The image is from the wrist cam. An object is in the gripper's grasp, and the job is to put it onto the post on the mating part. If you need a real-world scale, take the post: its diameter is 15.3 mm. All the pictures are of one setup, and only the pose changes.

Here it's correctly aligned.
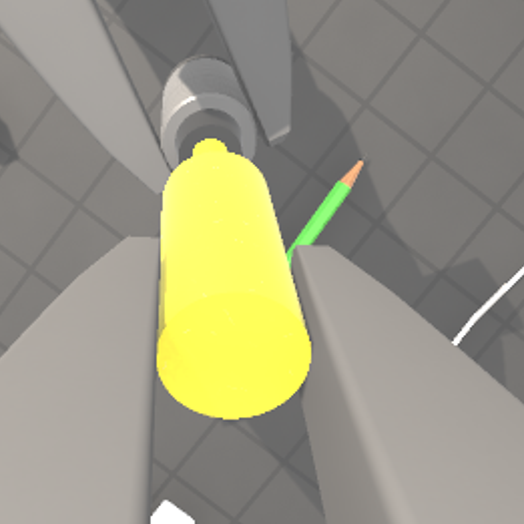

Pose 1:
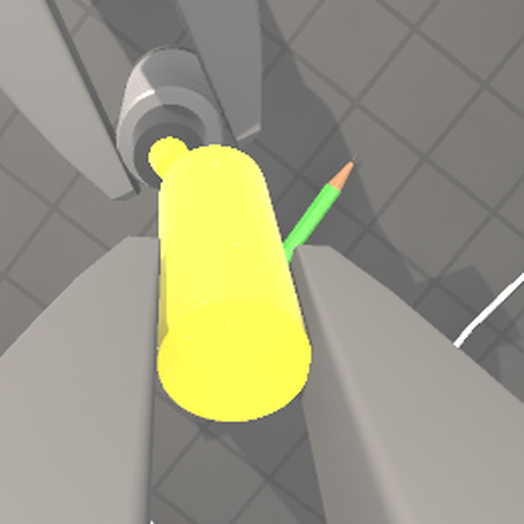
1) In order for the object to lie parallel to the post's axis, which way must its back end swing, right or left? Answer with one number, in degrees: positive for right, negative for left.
-0.6
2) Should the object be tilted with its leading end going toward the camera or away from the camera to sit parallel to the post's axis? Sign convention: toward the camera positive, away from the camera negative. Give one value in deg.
-2.4
